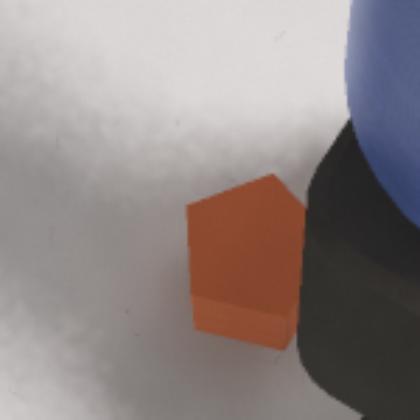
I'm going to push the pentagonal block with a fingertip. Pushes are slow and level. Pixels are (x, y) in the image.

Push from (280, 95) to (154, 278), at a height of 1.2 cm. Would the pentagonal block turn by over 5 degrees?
Yes.
